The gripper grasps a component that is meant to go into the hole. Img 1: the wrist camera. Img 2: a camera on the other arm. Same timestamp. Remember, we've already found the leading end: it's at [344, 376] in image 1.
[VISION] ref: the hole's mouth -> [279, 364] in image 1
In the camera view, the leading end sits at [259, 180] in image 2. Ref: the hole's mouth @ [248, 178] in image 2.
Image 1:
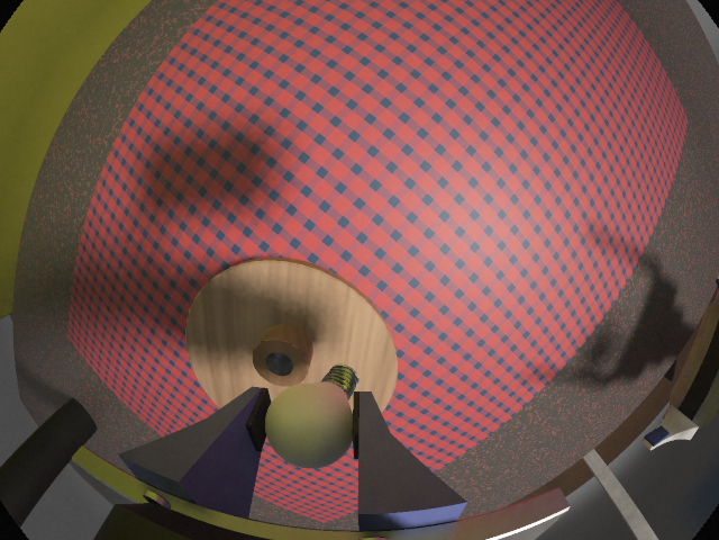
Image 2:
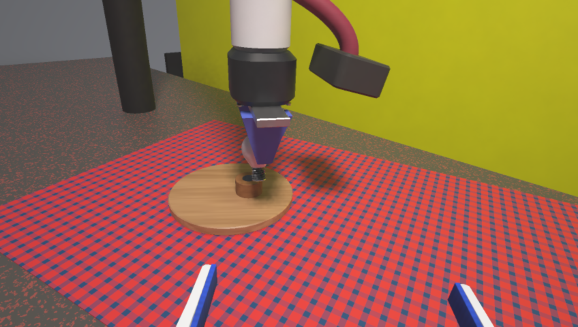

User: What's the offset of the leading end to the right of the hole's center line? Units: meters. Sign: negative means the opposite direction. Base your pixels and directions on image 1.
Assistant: +0.027
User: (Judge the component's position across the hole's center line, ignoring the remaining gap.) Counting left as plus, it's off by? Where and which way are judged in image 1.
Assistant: -27 mm
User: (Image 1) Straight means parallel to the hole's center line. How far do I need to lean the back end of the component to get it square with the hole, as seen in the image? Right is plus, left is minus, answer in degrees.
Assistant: 18°
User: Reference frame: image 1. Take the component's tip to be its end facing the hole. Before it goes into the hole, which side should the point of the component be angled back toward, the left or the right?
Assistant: It should be angled back toward the left.
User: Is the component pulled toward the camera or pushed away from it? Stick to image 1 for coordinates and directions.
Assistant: pulled
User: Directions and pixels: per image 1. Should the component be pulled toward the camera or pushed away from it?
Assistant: pushed
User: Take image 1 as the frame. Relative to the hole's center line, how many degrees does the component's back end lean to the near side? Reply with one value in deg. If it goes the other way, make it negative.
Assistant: -6
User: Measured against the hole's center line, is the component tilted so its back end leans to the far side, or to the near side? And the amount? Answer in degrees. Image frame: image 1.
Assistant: 6° to the far side
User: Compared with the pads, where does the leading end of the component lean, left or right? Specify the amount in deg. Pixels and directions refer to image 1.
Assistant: 19° right
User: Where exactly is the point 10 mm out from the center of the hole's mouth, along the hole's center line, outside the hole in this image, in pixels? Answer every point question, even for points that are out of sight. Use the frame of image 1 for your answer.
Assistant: [273, 377]
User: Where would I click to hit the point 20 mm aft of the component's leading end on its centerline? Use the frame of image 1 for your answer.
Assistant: [320, 410]
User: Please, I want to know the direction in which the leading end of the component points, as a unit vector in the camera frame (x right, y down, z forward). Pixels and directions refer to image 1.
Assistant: [0.33, -0.23, 0.91]
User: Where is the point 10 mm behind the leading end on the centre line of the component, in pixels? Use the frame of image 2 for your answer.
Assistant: [258, 168]
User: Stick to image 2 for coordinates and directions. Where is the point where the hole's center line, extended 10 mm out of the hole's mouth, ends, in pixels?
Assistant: [248, 168]
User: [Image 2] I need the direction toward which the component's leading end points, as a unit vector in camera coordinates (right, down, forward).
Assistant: [0.04, 0.99, 0.12]
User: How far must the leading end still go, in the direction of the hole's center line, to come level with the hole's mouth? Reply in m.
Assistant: 0.014 m
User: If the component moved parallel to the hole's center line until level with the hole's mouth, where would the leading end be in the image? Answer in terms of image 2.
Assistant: [259, 193]
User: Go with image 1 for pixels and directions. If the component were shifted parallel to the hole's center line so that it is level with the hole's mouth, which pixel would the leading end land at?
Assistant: [346, 356]
